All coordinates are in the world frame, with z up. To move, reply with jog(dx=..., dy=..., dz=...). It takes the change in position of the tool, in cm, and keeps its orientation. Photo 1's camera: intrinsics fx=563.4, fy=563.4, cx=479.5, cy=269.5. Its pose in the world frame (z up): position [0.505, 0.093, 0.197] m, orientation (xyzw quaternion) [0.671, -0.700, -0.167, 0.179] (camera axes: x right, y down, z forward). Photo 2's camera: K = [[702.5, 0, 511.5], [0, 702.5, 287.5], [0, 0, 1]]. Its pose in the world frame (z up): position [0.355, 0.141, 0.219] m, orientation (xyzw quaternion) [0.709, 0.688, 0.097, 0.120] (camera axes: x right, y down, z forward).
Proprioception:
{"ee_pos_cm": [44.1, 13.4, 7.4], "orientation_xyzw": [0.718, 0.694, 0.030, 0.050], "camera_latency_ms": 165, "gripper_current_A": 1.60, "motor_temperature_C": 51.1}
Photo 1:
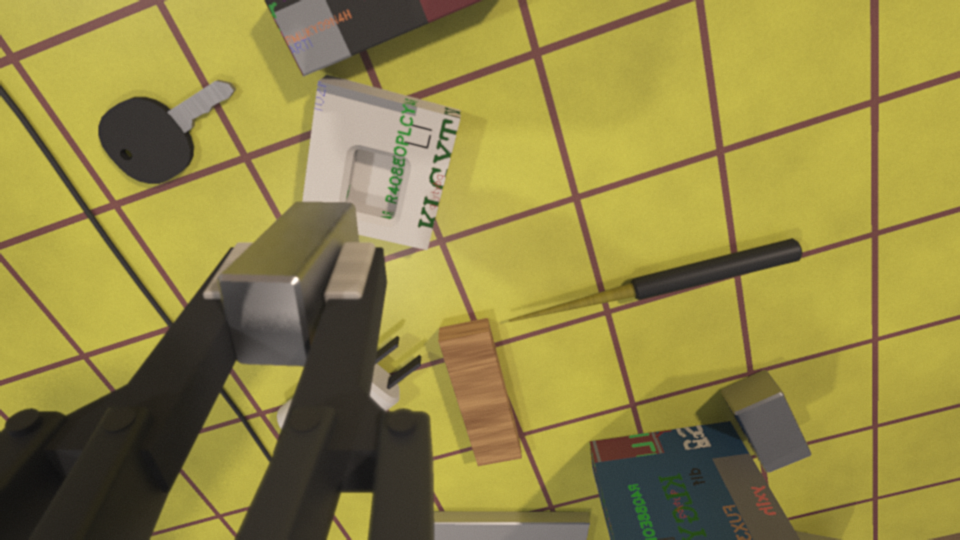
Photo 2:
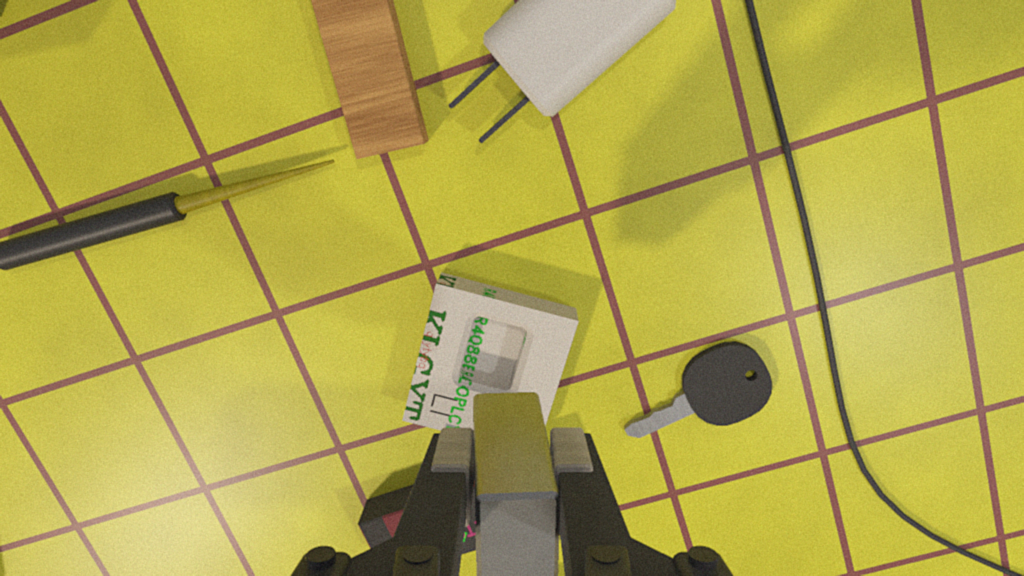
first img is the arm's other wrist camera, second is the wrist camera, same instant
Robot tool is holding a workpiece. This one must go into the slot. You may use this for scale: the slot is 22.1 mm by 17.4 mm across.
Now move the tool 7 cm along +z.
jog(dx=0.0, dy=0.0, dz=7.0)
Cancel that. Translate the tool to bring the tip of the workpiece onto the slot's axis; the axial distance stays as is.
jog(dx=-0.2, dy=-0.6, dz=0.0)
